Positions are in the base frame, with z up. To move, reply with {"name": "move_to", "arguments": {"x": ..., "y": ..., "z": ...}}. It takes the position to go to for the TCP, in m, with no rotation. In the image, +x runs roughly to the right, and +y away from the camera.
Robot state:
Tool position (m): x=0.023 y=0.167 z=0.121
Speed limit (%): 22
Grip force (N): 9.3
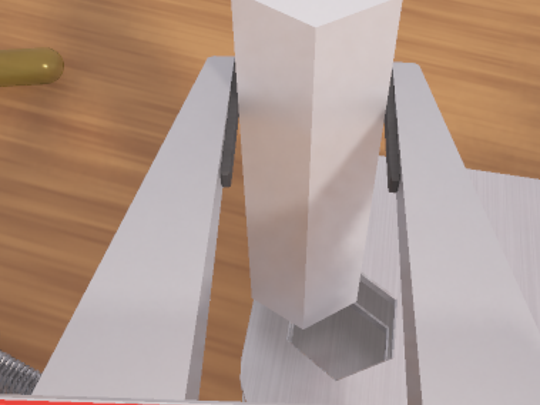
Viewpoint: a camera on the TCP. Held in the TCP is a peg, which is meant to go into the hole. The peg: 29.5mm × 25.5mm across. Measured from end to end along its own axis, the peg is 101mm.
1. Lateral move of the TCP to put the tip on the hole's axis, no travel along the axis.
{"name": "move_to", "arguments": {"x": 0.034, "y": 0.161, "z": 0.121}}
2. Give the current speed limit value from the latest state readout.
22%
